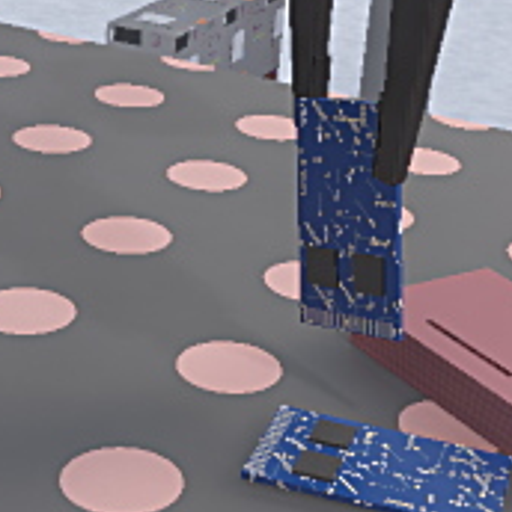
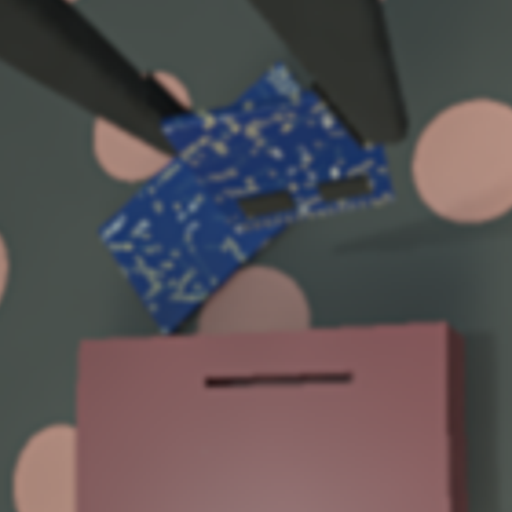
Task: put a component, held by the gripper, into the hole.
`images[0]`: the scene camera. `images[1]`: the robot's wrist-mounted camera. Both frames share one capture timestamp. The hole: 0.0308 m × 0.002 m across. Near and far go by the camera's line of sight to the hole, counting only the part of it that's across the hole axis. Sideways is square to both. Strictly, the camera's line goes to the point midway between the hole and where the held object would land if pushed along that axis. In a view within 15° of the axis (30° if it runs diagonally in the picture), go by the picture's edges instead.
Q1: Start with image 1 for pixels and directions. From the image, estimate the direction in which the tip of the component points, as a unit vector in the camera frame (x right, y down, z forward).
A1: [0.02, 1.00, 0.08]
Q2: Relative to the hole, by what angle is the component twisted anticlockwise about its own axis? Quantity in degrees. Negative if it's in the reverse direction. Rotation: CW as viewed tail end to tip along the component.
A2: +11
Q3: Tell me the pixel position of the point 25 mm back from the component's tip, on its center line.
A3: [348, 225]
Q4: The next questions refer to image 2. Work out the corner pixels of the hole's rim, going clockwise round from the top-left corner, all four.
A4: [204, 377], [353, 371], [353, 382], [204, 388]
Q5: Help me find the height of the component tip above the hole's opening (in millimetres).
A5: 6.2 mm
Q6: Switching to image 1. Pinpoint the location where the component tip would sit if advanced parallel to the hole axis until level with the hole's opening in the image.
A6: [347, 354]
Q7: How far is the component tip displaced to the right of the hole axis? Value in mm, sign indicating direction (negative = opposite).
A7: -28.1
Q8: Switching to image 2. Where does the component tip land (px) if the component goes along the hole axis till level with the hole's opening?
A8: [326, 222]
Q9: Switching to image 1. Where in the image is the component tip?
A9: [350, 331]
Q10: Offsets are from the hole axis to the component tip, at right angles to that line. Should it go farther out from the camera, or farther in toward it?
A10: Farther out from the camera, 13.2 mm.
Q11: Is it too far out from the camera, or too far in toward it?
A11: Too far in toward the camera, 13.2 mm.
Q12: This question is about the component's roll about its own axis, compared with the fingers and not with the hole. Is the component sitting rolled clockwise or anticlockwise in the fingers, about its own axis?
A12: Anticlockwise
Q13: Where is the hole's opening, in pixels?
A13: [468, 347]
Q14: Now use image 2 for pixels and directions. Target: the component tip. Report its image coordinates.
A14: [314, 212]
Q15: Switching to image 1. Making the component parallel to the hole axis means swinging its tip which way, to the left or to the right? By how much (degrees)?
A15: Left, 8 degrees
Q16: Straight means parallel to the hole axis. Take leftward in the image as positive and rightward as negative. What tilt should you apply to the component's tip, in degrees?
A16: 8°
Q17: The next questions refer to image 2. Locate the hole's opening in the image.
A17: [276, 380]
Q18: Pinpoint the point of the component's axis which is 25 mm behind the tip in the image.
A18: [294, 170]
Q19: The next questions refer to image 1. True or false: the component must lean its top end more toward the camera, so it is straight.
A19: True
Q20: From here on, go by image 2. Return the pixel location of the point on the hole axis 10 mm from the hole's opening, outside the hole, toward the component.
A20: [253, 371]
